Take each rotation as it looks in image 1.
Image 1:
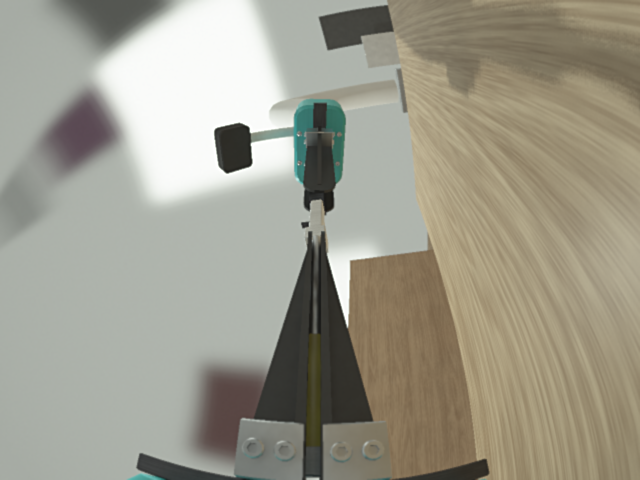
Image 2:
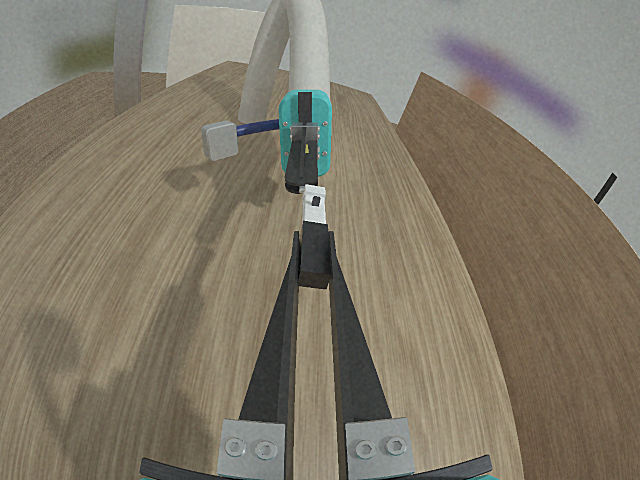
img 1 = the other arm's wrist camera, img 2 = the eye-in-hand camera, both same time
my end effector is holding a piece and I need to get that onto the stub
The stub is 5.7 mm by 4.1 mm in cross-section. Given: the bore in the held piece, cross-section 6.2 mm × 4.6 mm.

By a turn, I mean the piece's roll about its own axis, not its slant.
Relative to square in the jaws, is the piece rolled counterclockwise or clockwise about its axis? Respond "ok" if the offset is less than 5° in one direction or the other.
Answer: counterclockwise
